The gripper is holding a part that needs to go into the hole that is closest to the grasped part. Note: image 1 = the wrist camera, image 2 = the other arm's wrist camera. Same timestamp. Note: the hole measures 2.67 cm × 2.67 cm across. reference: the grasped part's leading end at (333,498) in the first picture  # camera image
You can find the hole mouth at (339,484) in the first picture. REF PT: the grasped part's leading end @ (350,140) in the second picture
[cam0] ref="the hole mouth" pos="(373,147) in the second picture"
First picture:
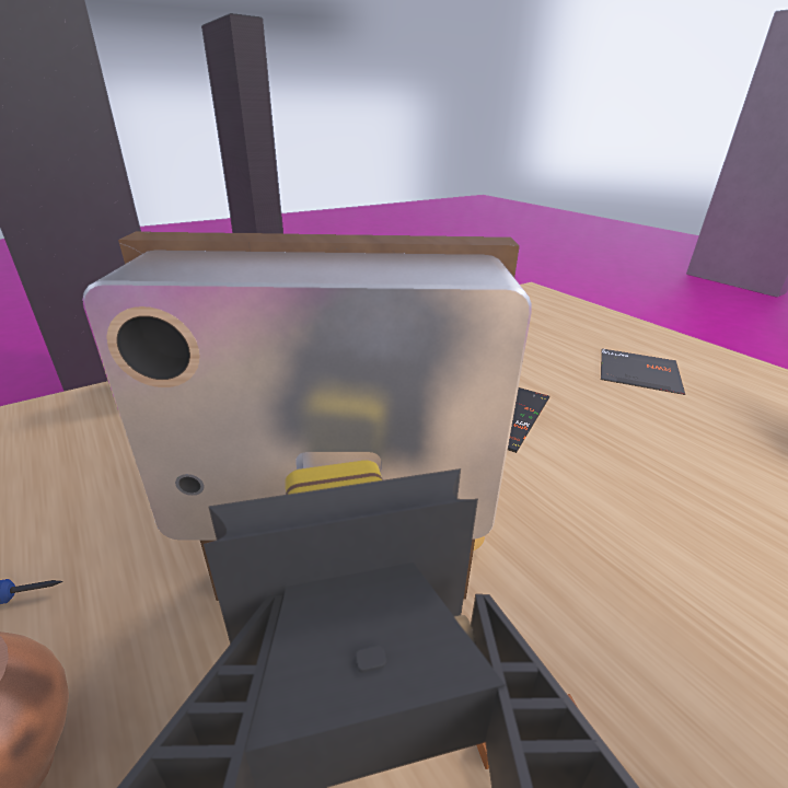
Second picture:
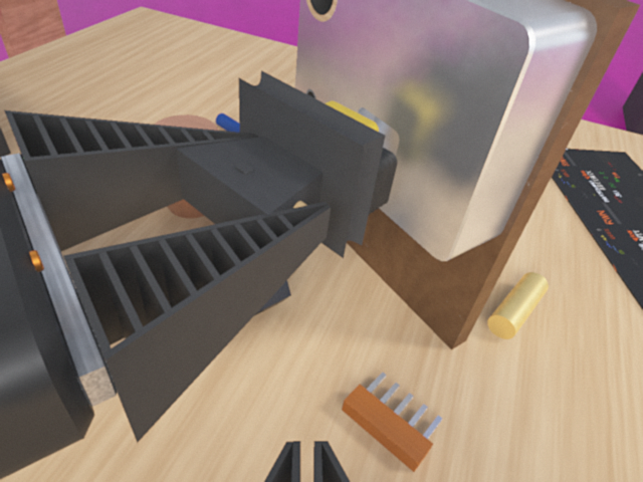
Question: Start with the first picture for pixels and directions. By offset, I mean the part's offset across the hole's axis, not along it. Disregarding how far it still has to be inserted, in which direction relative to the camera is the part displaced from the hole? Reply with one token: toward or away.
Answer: toward

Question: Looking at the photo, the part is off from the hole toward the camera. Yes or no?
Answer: Yes

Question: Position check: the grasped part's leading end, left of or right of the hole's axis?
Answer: left

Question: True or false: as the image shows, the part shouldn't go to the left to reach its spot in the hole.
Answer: True

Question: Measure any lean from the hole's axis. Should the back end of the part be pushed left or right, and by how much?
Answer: Left, 13°

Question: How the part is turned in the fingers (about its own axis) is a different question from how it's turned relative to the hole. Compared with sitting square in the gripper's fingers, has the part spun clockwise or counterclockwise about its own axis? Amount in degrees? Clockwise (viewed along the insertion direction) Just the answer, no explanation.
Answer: 0°

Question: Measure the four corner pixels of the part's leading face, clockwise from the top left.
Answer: (286,470), (375,458), (375,521), (294,535)

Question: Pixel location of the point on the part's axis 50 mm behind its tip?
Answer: (366,663)

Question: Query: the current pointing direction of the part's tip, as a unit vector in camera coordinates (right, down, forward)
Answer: [-0.24, -0.50, 0.83]

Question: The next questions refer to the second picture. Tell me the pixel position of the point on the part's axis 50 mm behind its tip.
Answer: (255,187)

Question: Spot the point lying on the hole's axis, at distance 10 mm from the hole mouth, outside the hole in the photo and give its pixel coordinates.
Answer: (354,153)

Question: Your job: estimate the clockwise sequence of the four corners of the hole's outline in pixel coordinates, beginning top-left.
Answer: (359,104), (400,134), (387,189), (350,158)

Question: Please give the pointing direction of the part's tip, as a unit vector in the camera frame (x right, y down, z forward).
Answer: [0.68, -0.45, 0.58]

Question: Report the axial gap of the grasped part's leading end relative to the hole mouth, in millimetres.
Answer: 13 mm

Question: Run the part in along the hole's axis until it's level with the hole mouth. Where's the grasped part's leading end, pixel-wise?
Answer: (375,133)

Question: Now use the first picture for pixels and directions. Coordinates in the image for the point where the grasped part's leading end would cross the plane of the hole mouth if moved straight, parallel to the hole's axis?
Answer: (337,469)
